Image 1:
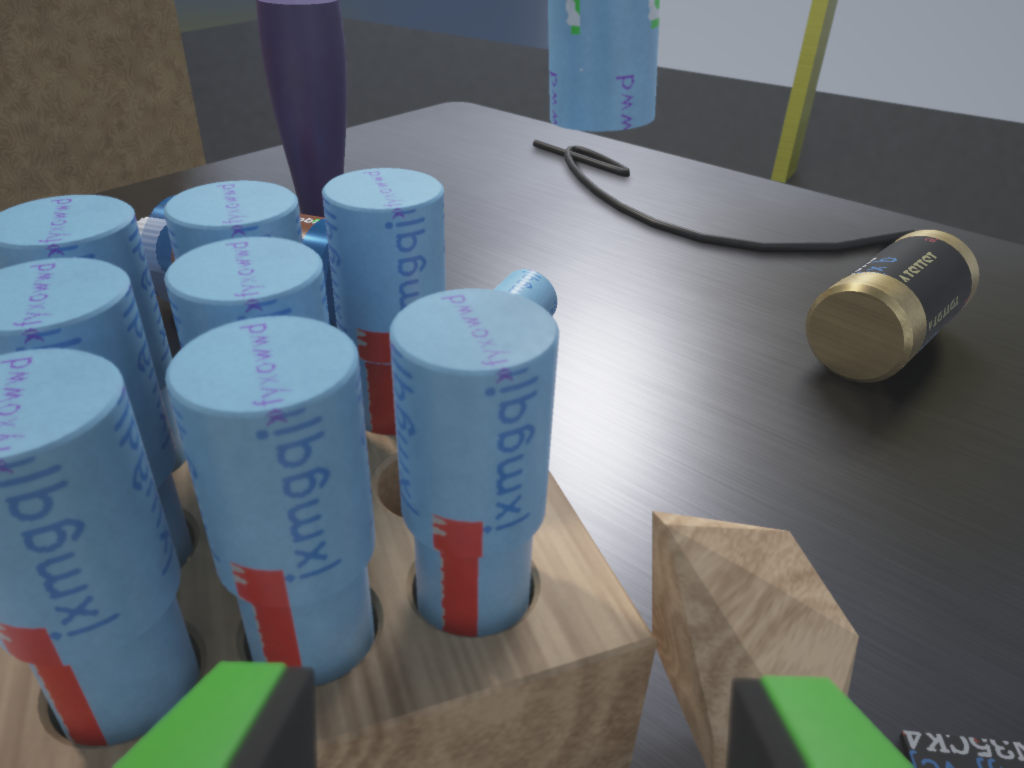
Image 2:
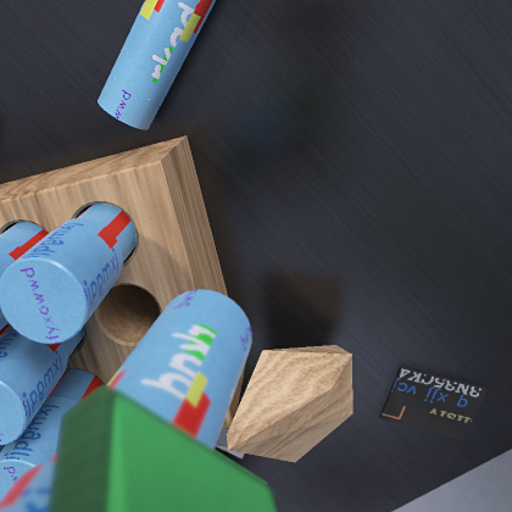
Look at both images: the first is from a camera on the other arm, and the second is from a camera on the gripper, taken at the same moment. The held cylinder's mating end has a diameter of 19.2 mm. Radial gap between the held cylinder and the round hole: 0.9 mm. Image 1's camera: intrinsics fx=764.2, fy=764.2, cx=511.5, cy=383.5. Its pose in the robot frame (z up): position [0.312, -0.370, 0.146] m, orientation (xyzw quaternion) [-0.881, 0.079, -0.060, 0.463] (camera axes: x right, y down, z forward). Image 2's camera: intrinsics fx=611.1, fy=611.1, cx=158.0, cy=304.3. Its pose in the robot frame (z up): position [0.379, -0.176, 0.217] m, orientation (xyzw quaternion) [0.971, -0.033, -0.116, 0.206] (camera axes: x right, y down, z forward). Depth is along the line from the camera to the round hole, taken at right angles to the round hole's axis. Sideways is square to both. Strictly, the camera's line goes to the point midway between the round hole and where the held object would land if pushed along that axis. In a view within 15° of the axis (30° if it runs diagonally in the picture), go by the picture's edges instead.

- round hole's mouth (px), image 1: (430, 480)
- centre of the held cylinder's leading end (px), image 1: (602, 118)
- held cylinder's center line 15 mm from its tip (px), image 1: (603, 29)
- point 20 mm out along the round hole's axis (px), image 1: (427, 398)
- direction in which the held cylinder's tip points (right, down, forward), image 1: [0.05, 0.85, 0.53]
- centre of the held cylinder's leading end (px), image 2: (204, 333)
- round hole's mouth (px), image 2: (128, 315)
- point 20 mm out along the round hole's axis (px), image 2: (111, 343)
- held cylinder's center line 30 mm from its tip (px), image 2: (163, 409)
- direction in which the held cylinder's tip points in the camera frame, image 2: [0.29, -0.36, 0.89]
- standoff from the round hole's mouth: 62.6 mm
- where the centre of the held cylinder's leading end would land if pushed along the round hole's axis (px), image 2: (235, 238)
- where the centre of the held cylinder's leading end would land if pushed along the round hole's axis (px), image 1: (575, 393)

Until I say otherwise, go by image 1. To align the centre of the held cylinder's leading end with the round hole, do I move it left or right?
left

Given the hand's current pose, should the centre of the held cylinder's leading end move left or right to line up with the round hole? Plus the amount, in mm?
left, 30.2 mm

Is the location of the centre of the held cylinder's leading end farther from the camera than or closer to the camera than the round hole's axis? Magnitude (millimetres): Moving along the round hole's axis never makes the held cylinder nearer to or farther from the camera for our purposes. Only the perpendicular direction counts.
farther, 31.8 mm

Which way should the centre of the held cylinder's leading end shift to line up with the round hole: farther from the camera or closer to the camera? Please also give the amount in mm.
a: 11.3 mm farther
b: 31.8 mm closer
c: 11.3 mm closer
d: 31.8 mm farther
b

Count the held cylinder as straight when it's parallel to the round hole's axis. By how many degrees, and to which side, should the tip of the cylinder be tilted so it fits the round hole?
5° to the left

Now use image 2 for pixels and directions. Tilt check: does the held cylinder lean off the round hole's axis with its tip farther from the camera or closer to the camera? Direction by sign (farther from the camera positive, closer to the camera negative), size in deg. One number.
1
